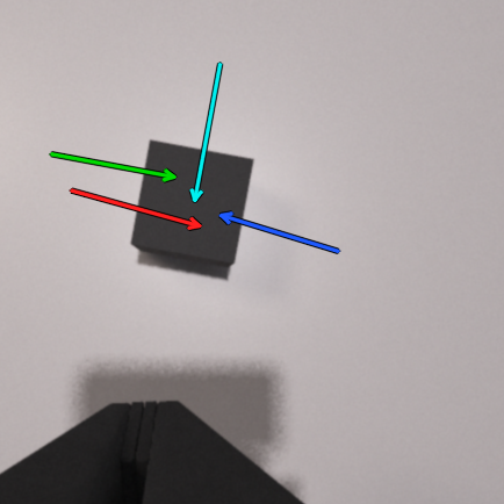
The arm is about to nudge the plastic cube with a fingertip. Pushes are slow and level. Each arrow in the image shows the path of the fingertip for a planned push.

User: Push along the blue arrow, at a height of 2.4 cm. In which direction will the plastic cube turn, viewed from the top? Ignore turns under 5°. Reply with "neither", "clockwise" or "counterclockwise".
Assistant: neither

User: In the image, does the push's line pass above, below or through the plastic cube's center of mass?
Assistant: Through it

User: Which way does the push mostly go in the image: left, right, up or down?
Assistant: left

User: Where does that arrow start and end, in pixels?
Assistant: From [337, 251] to [221, 215]
